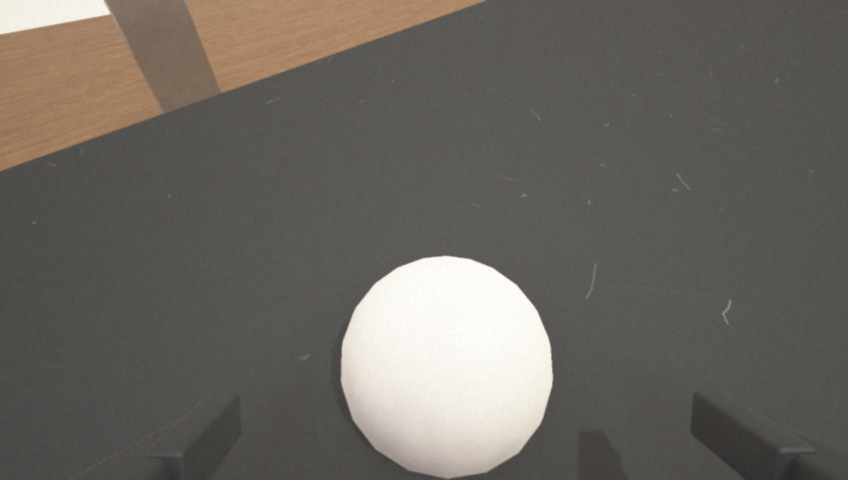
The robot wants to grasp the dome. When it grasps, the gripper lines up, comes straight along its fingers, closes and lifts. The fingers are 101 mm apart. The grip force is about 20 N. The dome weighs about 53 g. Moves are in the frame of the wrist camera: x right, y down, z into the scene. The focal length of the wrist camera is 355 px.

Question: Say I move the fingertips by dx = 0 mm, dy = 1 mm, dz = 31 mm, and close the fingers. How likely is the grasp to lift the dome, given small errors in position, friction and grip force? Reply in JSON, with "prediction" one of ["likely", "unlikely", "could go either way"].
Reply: {"prediction": "could go either way"}
